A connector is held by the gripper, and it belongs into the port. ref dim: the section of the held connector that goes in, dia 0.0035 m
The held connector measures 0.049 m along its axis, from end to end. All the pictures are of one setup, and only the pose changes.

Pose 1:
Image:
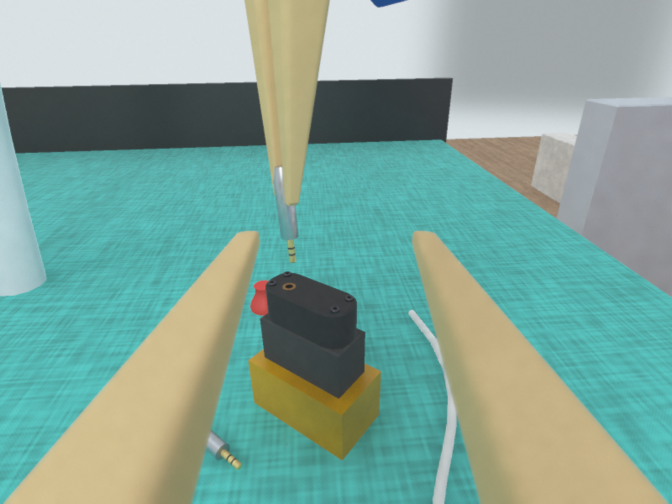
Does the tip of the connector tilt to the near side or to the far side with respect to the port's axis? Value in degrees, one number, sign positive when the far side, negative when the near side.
-4

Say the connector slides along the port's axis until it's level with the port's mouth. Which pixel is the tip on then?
(294, 282)

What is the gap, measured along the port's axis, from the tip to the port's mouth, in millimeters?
12 mm

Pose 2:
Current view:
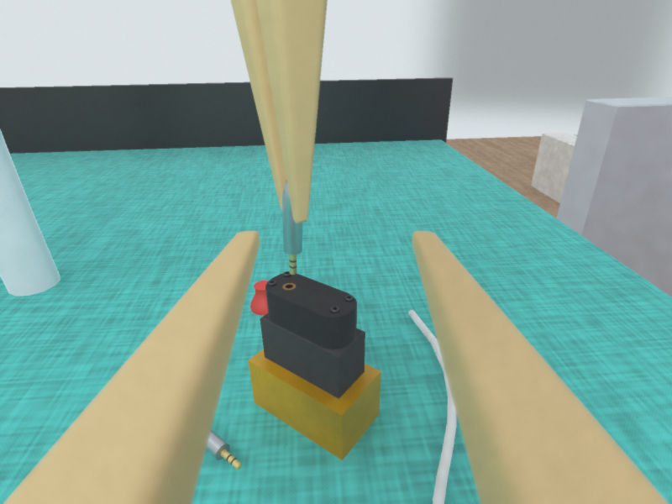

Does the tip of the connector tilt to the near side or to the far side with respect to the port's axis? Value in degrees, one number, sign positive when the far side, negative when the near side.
6

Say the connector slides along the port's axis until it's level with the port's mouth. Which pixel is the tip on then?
(294, 290)

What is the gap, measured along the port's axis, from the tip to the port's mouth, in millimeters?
10 mm

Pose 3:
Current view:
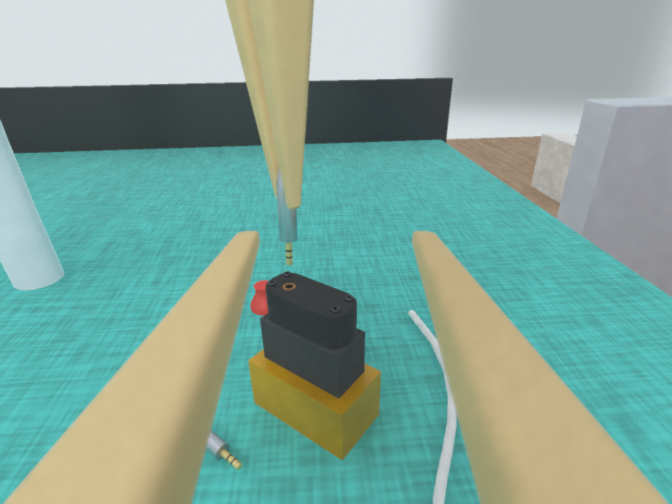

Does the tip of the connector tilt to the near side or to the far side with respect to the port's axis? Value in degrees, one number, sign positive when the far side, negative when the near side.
-1

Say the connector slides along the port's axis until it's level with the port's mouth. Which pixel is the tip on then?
(291, 286)

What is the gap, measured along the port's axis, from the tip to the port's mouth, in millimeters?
13 mm

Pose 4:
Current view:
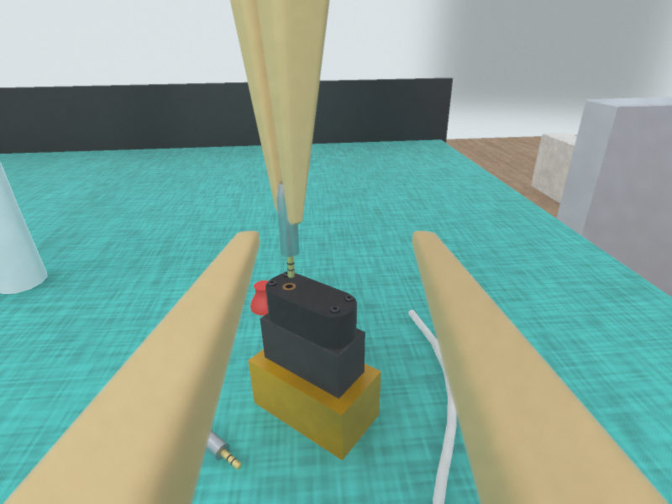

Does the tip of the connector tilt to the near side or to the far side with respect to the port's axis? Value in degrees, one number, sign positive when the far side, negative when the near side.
2

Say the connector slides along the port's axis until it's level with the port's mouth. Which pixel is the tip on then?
(292, 290)

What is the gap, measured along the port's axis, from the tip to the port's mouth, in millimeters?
8 mm

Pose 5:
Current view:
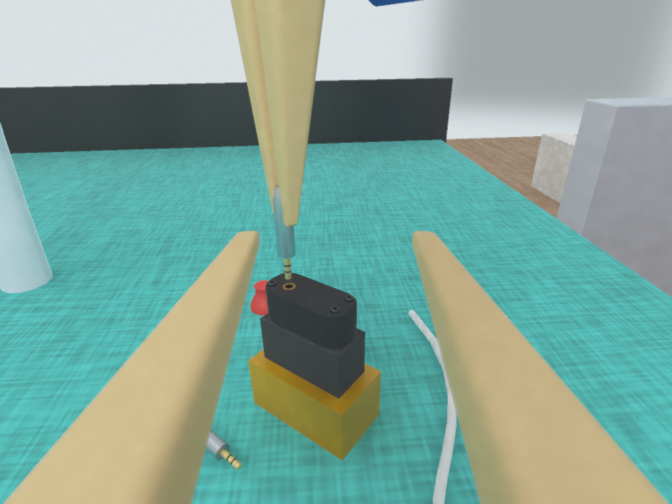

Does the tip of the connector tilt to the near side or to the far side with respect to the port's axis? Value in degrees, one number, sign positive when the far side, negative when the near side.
0

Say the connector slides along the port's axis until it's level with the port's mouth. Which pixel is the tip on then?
(289, 286)

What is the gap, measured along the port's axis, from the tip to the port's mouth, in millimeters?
5 mm

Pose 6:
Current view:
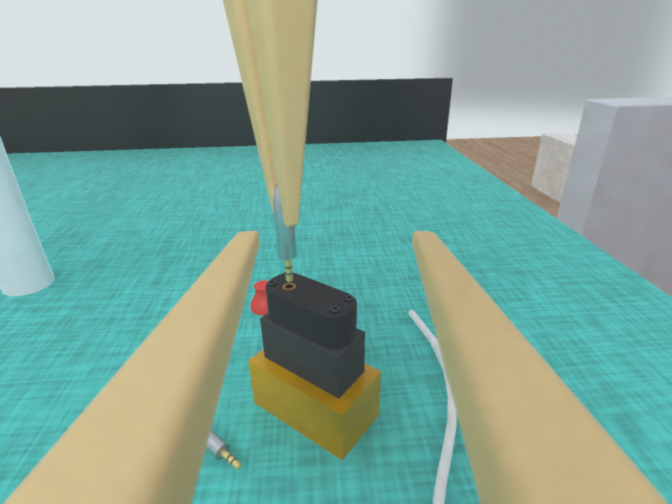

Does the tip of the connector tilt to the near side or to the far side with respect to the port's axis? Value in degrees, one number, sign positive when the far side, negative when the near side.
-1

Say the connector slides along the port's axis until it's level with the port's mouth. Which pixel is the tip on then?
(290, 292)

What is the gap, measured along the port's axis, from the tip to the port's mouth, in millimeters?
7 mm
